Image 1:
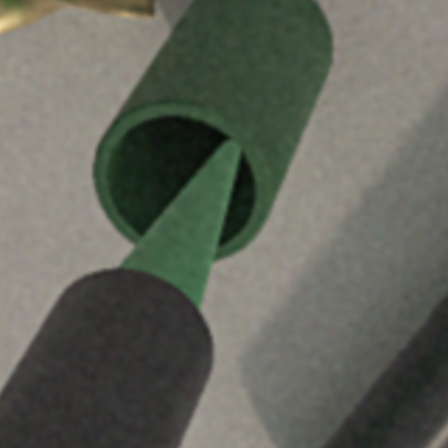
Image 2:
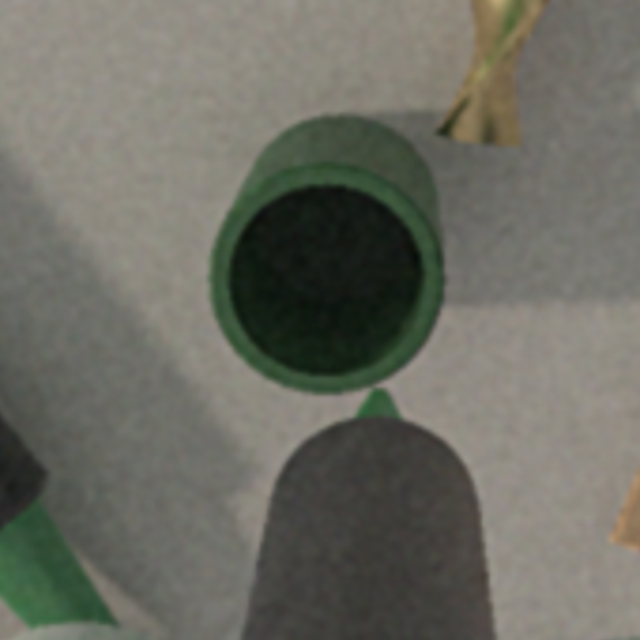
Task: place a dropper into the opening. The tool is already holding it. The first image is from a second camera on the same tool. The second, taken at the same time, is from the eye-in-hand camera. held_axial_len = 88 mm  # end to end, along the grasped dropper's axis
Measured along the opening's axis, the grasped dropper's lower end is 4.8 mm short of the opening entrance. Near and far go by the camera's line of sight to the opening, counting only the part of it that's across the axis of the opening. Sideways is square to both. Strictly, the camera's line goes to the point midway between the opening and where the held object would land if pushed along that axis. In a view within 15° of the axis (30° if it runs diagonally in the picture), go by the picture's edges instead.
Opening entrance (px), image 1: [181, 185]
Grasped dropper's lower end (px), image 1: [231, 149]
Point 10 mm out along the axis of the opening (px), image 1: [155, 233]
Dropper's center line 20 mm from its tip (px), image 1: [178, 251]
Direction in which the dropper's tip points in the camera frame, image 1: [0.18, -0.36, 0.91]
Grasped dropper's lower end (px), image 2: [379, 398]
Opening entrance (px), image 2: [326, 280]
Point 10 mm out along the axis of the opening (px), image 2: [322, 304]
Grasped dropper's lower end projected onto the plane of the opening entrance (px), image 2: [380, 385]
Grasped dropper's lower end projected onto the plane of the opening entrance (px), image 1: [241, 127]
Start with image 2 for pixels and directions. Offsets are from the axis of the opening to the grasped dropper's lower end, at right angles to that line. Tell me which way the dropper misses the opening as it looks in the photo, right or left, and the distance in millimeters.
Right, 4 millimeters
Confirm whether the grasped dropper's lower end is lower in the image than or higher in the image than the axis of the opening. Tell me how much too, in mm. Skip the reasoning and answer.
8 mm lower
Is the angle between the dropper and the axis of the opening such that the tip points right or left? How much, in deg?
0°
